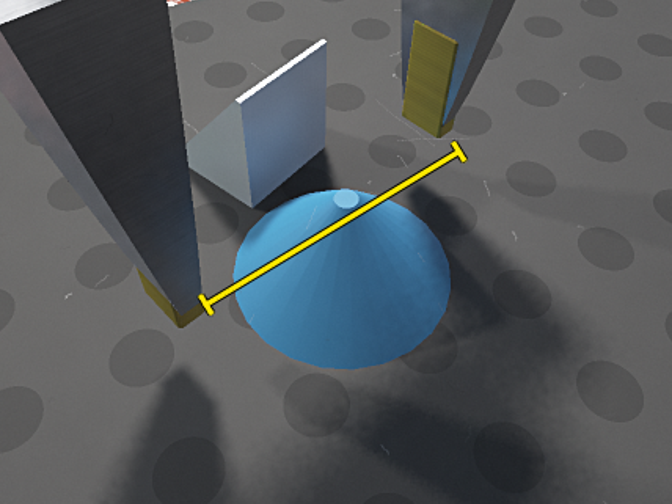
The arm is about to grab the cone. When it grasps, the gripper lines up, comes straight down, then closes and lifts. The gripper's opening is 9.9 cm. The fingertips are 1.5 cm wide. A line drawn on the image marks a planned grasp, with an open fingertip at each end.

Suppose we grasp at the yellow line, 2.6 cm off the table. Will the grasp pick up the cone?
No.
